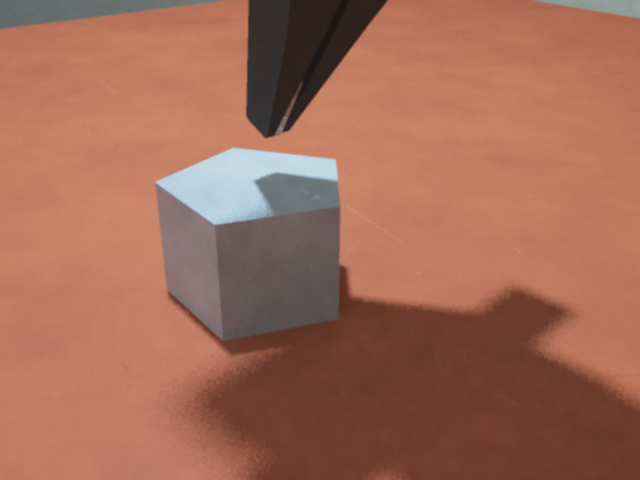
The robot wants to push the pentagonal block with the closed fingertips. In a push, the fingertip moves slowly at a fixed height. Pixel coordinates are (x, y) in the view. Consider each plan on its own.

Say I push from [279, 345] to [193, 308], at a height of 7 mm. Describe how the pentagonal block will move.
It slides, and turns clockwise by about 25° (seen from above).

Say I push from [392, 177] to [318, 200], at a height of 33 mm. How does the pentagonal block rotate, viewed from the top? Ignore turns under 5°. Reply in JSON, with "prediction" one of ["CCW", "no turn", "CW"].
{"prediction": "CW"}

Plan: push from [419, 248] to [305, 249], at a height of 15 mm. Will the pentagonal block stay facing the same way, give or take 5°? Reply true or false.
true

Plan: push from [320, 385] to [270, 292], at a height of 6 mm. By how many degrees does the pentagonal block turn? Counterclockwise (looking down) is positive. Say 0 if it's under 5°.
0
